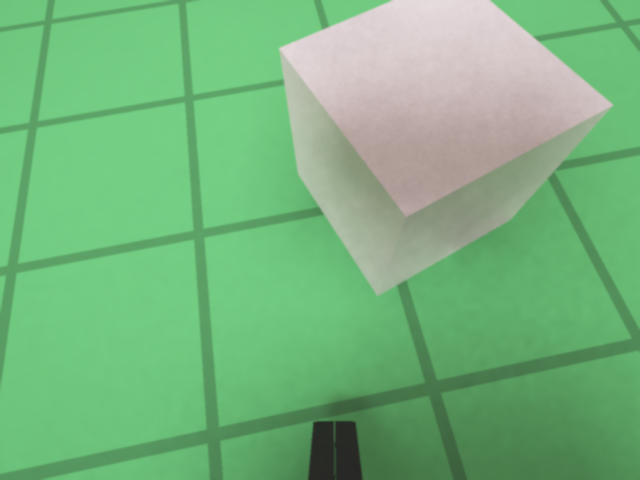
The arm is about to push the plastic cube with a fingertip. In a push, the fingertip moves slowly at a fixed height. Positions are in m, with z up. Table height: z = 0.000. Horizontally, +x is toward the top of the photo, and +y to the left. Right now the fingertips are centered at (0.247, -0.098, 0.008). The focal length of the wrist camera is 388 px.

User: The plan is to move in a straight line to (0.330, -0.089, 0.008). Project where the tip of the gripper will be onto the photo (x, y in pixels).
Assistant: (300, 133)

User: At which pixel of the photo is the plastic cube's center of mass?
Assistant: (414, 148)

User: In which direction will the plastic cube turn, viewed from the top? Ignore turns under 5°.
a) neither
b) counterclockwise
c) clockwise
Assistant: c
